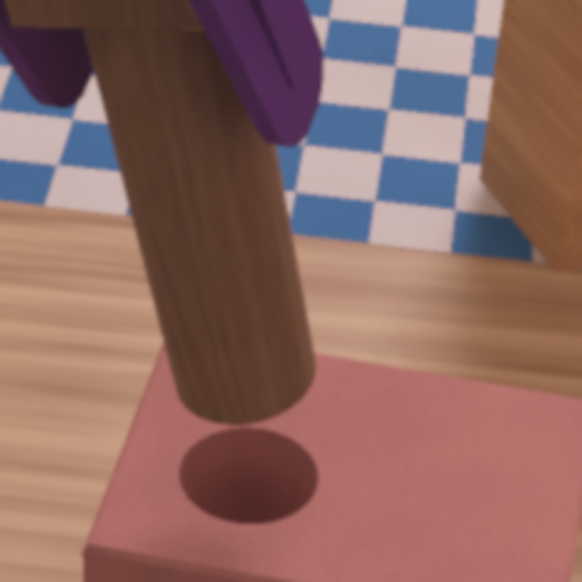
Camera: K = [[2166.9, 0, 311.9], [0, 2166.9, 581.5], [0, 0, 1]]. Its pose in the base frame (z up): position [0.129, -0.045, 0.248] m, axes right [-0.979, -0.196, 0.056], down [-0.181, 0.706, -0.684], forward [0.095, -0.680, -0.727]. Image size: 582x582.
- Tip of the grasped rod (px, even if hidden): [247, 384]
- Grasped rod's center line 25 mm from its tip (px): [215, 237]
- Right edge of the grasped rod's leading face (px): [302, 379]
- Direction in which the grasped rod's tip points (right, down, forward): [0.13, 0.63, 0.76]
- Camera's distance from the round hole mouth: 29.3 cm
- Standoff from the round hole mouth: 17.7 mm
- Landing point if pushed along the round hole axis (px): [243, 483]
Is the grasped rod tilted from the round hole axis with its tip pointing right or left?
Right
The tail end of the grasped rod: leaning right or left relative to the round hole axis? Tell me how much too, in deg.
11° left
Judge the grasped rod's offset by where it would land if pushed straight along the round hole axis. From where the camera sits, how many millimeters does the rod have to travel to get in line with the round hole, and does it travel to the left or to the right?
0.7 mm, to the right
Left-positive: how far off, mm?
0.7 mm
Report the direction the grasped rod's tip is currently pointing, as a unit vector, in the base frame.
[-0.17, -0.10, -0.98]
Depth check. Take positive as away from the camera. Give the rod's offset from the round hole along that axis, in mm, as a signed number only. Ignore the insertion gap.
-1.6
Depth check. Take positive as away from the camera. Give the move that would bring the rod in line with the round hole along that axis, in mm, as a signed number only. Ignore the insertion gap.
+1.6
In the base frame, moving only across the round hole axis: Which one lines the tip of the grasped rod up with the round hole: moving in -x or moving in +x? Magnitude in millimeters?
0.4 mm -x
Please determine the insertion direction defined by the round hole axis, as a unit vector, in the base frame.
[0.00, 0.00, -1.00]
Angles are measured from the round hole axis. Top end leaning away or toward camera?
toward
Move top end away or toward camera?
away
